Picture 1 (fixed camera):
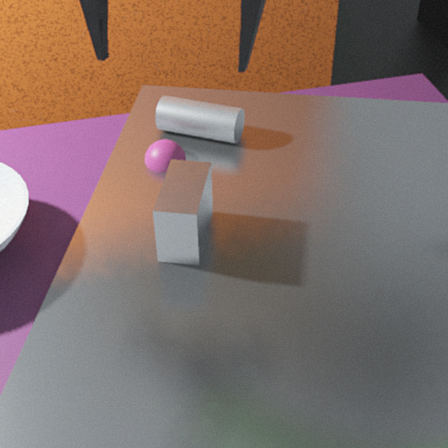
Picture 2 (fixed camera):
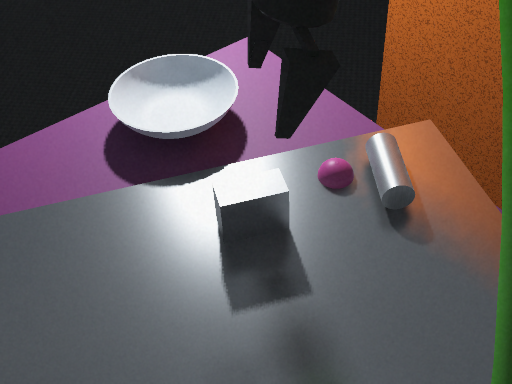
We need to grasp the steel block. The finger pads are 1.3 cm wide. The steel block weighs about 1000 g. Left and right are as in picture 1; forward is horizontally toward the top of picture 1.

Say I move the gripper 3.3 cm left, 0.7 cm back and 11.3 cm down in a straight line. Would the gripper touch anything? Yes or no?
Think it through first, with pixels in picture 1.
Path of the gripper's tip: [171, 65] to [140, 190]
Height above the table: 14.8 cm to 3.6 cm
After 9.8 cm, a finger hits the steel block at [206, 177].
Answer: Yes
